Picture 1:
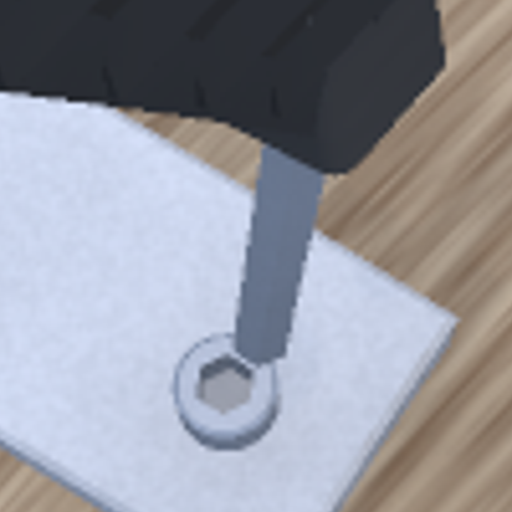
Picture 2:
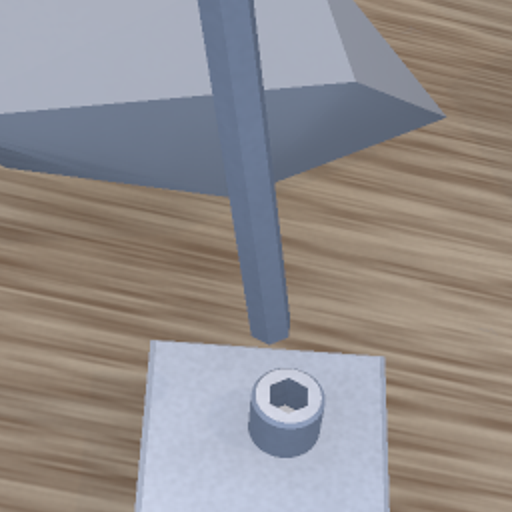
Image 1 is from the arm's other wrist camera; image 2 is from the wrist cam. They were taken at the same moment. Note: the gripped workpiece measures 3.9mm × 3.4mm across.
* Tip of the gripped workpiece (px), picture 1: [260, 340]
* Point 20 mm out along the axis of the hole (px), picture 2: [308, 259]
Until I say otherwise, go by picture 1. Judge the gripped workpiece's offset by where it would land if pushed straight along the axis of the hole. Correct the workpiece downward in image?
Yes
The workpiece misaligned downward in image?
No
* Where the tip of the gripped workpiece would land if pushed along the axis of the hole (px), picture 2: [265, 381]
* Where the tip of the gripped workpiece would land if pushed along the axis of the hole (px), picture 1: [263, 367]
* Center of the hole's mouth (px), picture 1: [225, 384]
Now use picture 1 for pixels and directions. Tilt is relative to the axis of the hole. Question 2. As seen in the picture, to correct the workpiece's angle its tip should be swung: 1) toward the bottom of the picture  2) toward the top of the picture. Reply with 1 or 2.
2
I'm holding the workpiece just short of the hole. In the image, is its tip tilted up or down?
Down
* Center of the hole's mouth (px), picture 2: [288, 395]
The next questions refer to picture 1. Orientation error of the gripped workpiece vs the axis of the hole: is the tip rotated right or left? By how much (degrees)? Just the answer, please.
Left, 4.7 deg
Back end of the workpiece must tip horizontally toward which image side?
Left
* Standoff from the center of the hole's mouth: 8.1 mm
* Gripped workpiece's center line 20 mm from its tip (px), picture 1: [284, 211]
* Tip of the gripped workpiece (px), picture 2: [271, 329]
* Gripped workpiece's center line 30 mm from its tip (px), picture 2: [235, 69]
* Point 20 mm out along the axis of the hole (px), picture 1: [211, 312]
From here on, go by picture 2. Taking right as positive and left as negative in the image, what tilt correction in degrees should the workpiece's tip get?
-8.7°
